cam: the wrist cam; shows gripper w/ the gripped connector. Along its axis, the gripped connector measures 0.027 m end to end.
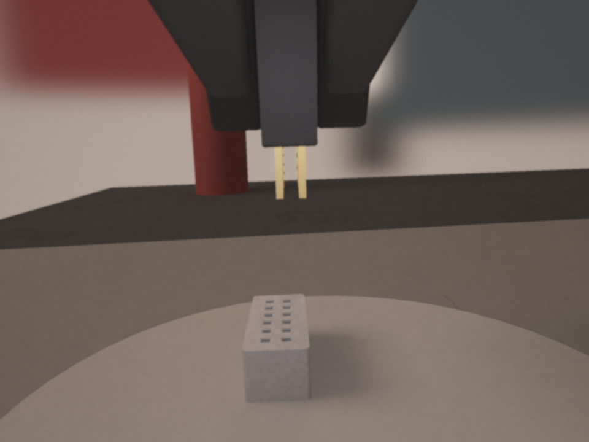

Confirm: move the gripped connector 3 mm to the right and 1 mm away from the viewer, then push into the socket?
No. That move goes the wrong way. Tilt the gripped connector's rear end 8° away from the viewer, pivoting on its bottom. Move the gripped connector 3 mm to the left and 1 mm away from the viewer. Then slide it straight in.
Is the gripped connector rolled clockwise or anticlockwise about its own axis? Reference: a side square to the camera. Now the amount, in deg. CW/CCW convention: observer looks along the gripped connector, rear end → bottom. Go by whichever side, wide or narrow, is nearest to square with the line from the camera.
0°
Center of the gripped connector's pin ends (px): [290, 184]
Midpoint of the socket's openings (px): [277, 318]
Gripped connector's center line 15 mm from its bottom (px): [288, 93]
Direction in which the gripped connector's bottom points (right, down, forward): [0.03, 0.95, 0.32]
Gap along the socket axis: 25 mm
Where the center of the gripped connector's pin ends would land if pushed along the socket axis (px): [295, 319]
